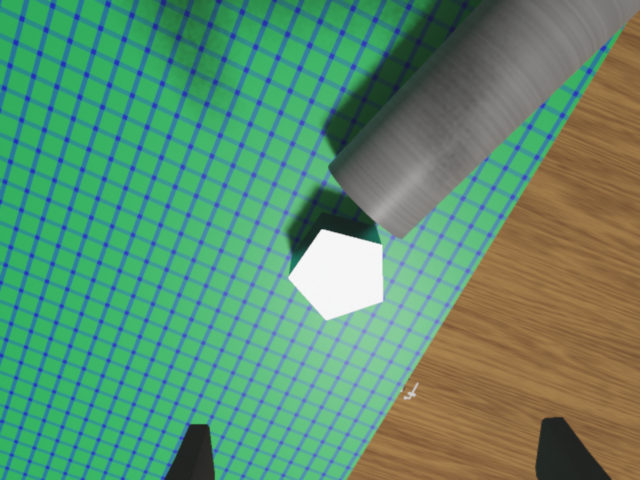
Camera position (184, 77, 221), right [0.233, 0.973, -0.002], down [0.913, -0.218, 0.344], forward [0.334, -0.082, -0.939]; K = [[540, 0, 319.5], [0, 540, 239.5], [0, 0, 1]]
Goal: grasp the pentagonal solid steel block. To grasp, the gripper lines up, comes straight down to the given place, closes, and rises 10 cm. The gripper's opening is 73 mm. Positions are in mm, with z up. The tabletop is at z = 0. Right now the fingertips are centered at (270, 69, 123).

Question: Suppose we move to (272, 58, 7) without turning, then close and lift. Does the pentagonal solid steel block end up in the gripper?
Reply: Yes.
